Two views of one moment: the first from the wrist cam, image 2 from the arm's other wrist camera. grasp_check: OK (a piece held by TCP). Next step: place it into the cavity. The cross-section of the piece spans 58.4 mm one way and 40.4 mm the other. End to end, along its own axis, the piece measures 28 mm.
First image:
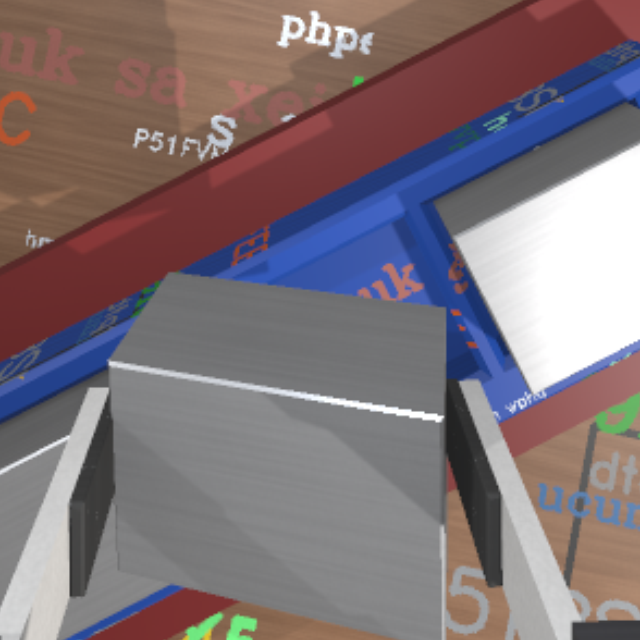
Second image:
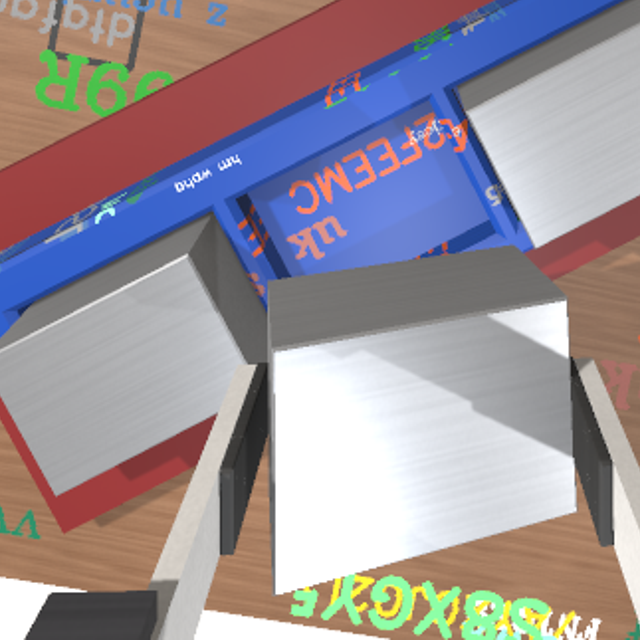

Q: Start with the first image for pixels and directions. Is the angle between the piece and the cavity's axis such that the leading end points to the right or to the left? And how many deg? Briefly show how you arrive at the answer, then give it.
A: Leading end at (303, 379)
20 mm back along its center line: (279, 462)
If it were straight, that would be at (305, 451)
The difference has a component of 26.4 px to the left
At about 5.55 px/mm, that's 26.4 / 5.55 = 4.8 mm
Its tail end leans asin(4.8 / 20) = 14° that way, so its leading end points to the right
Answer: 14 degrees right
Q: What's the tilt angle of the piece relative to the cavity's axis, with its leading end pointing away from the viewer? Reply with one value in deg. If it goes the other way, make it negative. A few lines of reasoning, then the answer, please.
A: Leading end at (303, 379)
20 mm back along its center line: (279, 462)
If it were straight, that would be at (305, 451)
The difference has a component of 12.6 px away from the viewer
At about 5.77 px/mm, that's 12.6 / 5.77 = 2.2 mm
Its tail end leans asin(2.2 / 20) = 6° that way, so its leading end points toward the viewer
Answer: -6
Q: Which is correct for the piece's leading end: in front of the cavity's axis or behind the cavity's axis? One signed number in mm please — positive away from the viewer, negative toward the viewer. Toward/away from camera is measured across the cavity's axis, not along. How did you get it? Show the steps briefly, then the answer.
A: The first image: leading end at (303, 379), cavity at (337, 351)
The second image: leading end at (398, 352), cavity at (366, 219)
Let g be the gap along the axis, d the offset away from the first image's camera, and s the offset to the right in the first image
s ≈ -8.2 mm
In the first image it looks 4.2 mm out along the axis: 0.5 g + 0.86 d + 0.03 s = 4.2
In the second image it looks 26.8 mm out along the axis: 0.45 g - 0.88 d + 0.15 s = 26.8
Solving: g = 33.9 mm, d = -14.5 mm
Answer: -14.5
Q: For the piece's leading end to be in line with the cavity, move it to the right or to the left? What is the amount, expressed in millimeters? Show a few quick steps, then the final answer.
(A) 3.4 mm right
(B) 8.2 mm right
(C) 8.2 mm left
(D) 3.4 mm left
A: Leading end at (303, 379), cavity at (337, 351)
Gap along the axis ≈ 33.8 mm
Pushed straight in, it lands at (301, 295)
Its miss has a component of 31.7 px to the left
Scale that way ≈ 3.88 px/mm
Offset = 31.7 / 3.88 = 8.2 mm
Answer: B
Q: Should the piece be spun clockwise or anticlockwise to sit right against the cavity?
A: anticlockwise
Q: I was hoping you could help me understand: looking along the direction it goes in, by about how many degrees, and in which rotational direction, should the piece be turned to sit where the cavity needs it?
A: 26° counterclockwise
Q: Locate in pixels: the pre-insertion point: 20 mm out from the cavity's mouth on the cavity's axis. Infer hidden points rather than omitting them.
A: (342, 404)
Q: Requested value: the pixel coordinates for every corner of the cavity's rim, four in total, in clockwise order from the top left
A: (192, 329), (404, 219), (482, 374), (268, 486)
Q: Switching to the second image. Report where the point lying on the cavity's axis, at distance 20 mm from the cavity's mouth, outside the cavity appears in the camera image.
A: (362, 259)
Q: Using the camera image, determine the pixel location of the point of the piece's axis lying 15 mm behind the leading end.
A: (415, 393)
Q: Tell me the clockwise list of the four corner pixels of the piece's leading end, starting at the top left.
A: (269, 281), (511, 246), (517, 418), (270, 474)
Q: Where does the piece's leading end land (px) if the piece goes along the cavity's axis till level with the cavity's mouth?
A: (398, 267)
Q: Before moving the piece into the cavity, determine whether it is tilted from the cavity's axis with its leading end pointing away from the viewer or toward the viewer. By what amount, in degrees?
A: 8 degrees away
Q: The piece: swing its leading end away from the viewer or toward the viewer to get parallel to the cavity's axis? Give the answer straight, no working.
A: toward
